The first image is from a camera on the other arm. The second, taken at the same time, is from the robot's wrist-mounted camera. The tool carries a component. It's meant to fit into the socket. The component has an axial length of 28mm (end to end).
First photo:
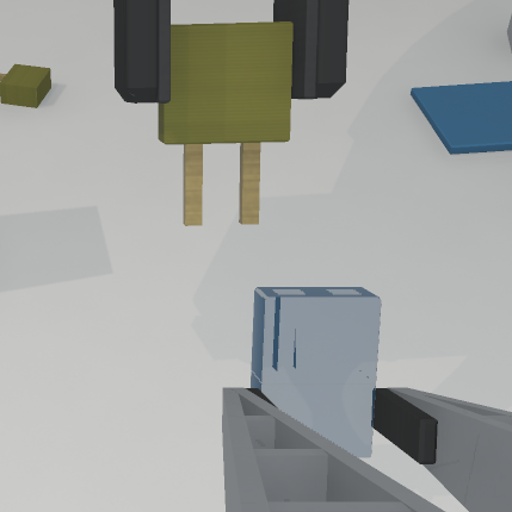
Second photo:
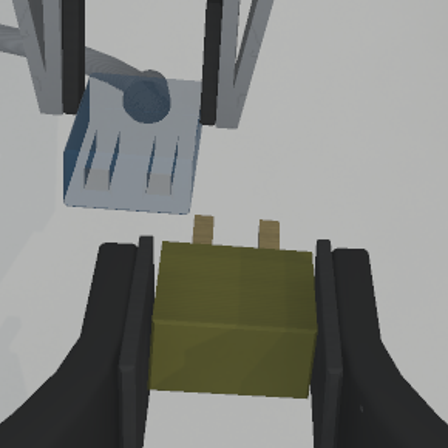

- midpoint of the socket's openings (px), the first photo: (316, 291)
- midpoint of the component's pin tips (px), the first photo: (220, 223)
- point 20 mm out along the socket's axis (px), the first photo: (323, 154)
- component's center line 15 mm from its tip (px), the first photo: (222, 117)
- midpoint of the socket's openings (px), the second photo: (127, 184)
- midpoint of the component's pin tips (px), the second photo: (236, 226)
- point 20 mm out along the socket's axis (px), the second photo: (106, 270)
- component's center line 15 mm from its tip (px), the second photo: (234, 294)
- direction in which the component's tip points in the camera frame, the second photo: [-0.08, -0.46, 0.88]
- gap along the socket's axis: 10.1 mm
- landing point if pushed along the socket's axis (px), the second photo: (239, 185)
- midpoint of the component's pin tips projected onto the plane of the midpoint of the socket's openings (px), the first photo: (218, 293)
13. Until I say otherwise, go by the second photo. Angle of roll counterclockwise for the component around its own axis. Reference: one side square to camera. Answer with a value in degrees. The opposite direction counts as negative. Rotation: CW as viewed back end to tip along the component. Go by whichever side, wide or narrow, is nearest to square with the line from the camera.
-3
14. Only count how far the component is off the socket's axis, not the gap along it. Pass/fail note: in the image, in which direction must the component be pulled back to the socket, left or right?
Left
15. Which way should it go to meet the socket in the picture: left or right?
Left
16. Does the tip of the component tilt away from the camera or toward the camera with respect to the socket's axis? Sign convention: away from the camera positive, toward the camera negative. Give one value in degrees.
1
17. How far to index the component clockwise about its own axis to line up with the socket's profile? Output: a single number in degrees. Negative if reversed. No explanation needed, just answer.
-1
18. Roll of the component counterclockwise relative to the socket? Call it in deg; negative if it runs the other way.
-1
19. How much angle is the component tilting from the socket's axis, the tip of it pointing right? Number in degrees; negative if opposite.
-1
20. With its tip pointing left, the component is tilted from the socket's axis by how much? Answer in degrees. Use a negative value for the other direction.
1
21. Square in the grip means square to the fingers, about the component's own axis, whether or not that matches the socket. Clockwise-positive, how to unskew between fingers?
-3°
